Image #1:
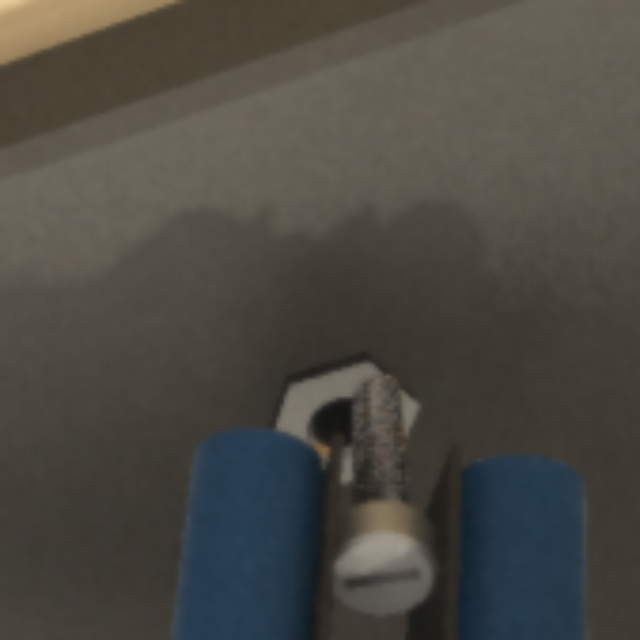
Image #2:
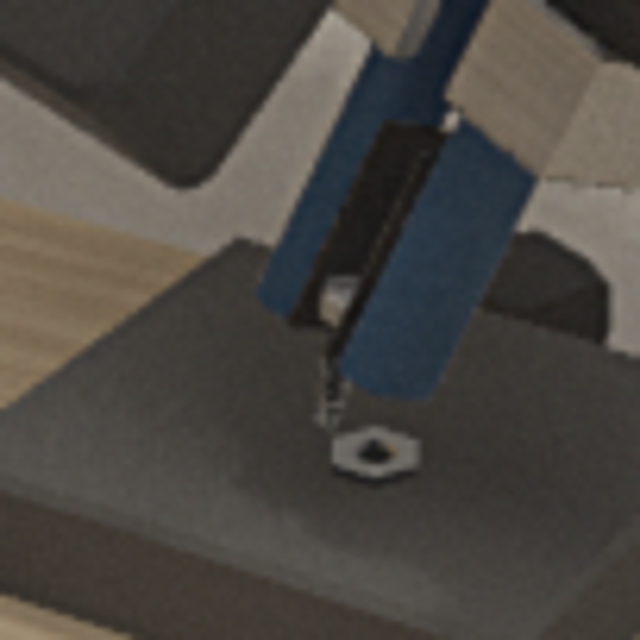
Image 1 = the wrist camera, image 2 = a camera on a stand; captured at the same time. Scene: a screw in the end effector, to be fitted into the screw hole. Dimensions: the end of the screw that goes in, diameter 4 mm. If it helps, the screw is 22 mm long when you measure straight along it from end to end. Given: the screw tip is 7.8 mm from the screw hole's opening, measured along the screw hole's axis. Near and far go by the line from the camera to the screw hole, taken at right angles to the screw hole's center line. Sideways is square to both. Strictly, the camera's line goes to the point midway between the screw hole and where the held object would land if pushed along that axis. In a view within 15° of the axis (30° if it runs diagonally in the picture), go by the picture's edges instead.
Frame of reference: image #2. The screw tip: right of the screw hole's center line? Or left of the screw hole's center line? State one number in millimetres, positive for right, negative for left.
-7
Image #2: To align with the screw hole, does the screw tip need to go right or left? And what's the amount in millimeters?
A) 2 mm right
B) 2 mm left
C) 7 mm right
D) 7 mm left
C
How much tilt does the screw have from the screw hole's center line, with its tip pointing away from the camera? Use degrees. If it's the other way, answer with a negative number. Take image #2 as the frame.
7
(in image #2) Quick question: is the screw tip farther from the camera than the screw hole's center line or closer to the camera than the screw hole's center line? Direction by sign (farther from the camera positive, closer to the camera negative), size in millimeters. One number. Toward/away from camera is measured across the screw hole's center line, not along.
-6
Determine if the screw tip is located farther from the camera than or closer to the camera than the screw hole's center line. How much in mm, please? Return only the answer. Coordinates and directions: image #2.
6 mm closer
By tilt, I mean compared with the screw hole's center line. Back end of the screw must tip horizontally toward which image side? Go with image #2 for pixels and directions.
Left
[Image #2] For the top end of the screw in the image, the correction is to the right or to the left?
left
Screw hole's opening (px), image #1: (342, 428)
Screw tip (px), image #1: (377, 393)
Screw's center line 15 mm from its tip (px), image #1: (380, 515)
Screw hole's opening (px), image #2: (374, 451)
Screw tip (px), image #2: (326, 420)
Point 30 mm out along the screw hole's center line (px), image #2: (377, 256)
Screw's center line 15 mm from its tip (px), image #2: (344, 330)
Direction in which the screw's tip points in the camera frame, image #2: [-0.22, 0.69, 0.69]
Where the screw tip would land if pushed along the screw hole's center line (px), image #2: (326, 471)
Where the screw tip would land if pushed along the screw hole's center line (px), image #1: (358, 341)
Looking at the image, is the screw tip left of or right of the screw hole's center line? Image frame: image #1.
Right
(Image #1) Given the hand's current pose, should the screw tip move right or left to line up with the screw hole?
Left
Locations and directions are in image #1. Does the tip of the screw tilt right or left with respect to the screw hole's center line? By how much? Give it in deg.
11 degrees right
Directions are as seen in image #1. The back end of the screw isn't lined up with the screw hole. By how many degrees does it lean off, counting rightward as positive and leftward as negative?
-11°
